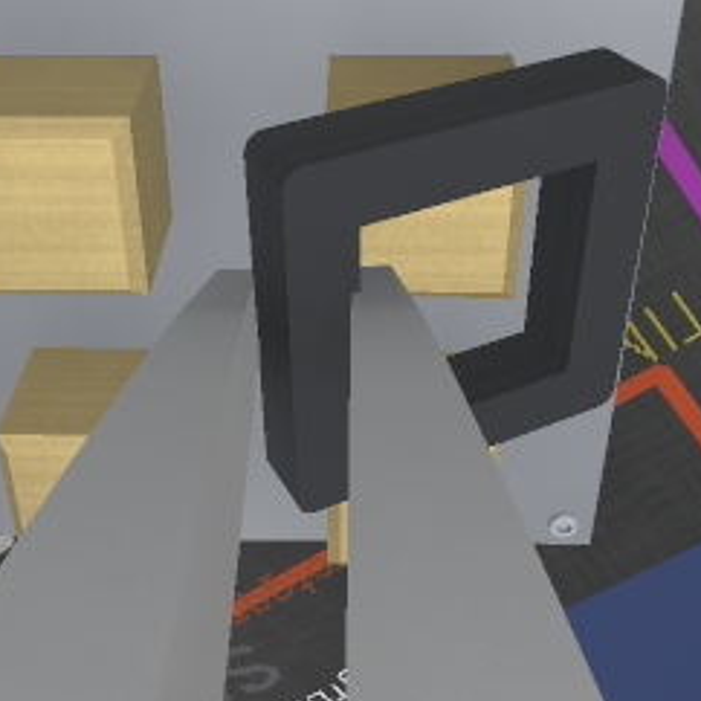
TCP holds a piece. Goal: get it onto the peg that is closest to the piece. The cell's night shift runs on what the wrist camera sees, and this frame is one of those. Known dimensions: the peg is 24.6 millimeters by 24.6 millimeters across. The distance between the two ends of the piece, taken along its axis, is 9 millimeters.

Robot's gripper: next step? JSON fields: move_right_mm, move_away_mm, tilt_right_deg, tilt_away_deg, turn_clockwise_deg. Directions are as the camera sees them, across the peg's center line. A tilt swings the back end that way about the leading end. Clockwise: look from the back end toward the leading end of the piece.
{"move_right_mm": -0.1, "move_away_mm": 0.5, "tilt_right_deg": -27, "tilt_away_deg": -8, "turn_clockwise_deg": 2}
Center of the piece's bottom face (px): (431, 266)
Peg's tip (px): (425, 219)
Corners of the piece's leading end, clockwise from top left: (240, 132), (614, 42), (568, 362), (266, 469)
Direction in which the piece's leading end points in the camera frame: [-0.44, -0.54, 0.72]
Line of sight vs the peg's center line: 27°
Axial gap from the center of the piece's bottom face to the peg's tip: 12.8 mm
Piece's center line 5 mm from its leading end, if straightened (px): (434, 288)
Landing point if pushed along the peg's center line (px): (425, 215)
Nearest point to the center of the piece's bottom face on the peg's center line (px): (431, 270)
